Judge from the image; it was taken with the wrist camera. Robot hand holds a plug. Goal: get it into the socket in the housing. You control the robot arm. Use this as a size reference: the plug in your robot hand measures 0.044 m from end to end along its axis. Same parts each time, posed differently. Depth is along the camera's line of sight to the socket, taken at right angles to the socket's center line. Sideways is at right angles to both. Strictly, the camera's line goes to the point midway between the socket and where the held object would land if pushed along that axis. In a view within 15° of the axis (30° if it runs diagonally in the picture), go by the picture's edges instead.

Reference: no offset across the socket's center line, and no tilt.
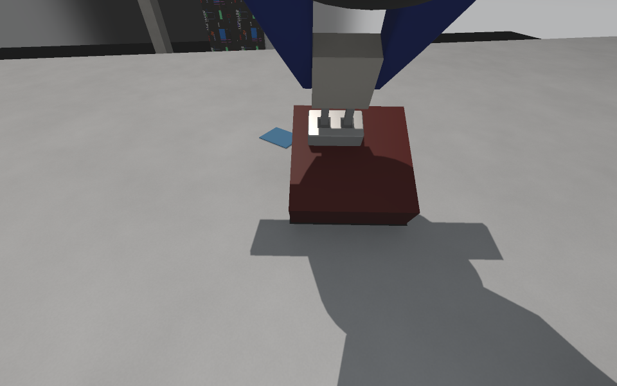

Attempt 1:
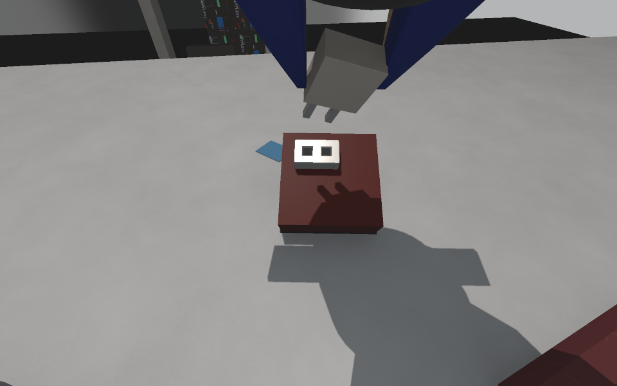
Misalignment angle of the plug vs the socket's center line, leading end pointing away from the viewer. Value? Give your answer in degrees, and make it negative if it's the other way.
2
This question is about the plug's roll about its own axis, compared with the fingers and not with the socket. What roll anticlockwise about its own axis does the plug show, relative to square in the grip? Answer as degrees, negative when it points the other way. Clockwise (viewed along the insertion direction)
0
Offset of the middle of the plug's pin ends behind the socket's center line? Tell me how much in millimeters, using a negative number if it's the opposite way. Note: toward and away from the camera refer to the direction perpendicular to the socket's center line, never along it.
2.2
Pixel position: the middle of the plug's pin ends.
(317, 117)
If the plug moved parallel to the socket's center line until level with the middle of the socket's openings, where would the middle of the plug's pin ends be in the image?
(315, 147)

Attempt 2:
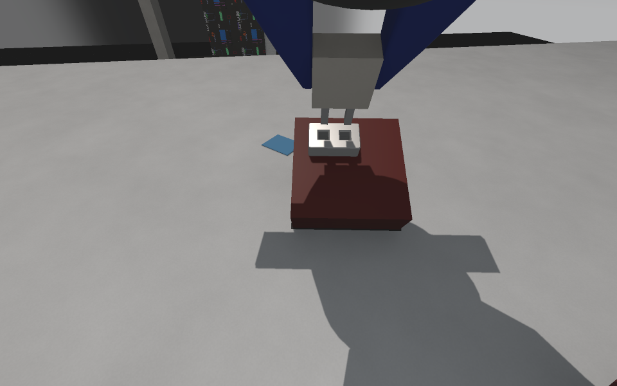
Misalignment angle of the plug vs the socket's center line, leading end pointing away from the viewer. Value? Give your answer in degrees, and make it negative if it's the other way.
0
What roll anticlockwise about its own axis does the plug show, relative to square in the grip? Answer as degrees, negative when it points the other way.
0
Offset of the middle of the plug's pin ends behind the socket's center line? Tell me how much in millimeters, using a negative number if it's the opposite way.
0.4
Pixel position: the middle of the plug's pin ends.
(335, 121)
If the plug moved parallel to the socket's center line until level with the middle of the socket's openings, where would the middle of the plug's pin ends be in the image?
(333, 134)

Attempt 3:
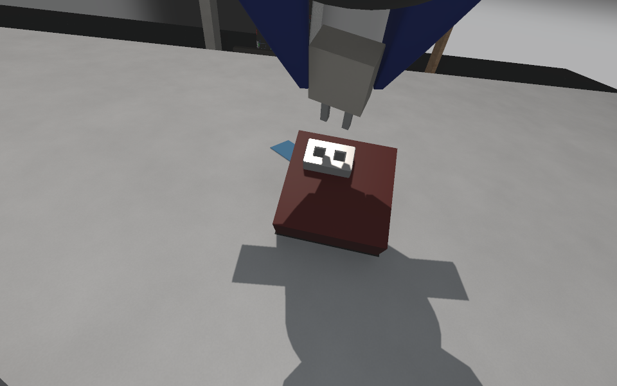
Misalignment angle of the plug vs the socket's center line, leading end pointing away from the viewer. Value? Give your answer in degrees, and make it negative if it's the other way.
0
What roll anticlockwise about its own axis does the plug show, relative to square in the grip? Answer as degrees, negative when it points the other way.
-24
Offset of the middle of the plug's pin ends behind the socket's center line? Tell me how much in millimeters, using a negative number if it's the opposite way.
6.7
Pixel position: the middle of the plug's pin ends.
(335, 122)
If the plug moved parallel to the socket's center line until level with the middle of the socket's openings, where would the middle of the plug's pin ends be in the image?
(331, 144)

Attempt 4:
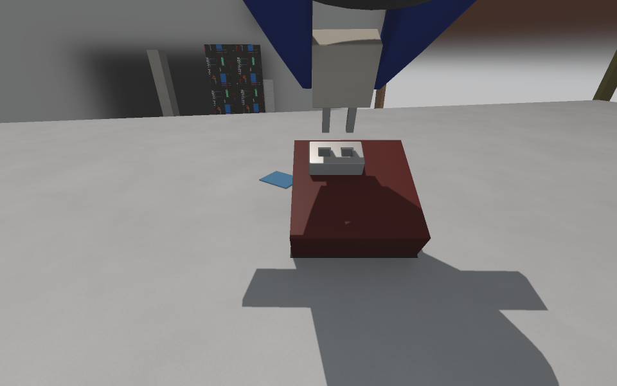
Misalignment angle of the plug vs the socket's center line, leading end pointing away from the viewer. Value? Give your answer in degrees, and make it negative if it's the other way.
0
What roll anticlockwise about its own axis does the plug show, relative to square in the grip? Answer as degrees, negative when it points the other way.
0
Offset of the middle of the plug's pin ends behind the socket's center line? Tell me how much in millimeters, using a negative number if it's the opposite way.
4.9
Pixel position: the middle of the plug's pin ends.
(337, 130)
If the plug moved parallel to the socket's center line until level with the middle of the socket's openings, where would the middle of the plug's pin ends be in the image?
(335, 145)

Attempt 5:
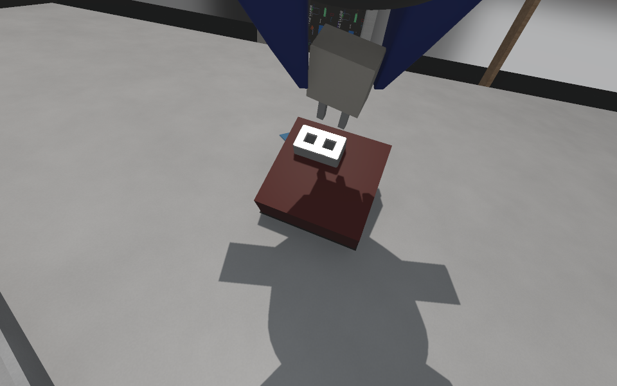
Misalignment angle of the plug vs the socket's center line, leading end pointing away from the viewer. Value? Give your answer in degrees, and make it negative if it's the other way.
2
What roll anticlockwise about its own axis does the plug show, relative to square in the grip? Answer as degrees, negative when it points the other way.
-25
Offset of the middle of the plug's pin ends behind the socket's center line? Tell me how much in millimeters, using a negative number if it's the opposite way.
-0.7
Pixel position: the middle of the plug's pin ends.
(331, 121)
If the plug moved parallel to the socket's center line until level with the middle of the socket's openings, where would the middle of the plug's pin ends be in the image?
(330, 142)

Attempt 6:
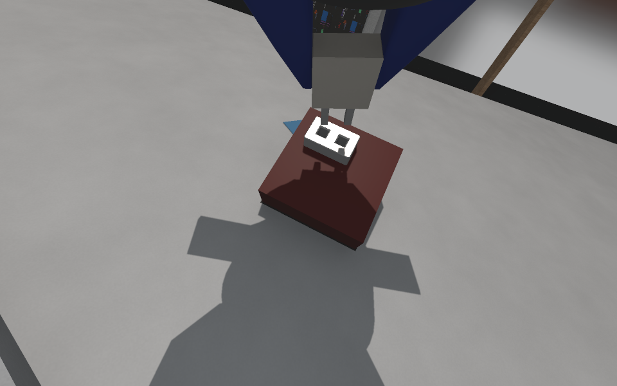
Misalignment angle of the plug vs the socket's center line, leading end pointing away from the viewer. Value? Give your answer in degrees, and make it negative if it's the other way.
-1
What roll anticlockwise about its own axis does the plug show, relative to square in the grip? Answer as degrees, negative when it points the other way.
0
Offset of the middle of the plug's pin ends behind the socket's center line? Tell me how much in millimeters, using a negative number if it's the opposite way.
-0.6
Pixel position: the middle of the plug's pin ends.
(335, 122)
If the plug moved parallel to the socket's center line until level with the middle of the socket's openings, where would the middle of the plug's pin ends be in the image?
(332, 137)

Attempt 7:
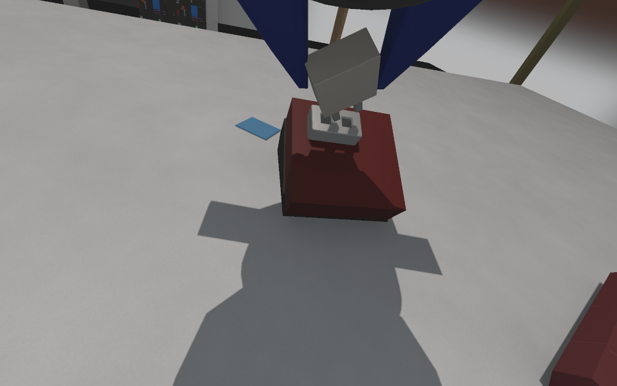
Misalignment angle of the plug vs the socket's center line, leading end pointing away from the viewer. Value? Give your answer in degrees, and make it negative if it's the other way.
24
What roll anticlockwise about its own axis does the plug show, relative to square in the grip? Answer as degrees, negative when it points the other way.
21
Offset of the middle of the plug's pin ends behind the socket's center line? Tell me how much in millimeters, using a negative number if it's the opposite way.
1.7
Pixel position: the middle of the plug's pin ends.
(346, 113)
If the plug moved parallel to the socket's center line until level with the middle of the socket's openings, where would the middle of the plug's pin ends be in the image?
(342, 120)
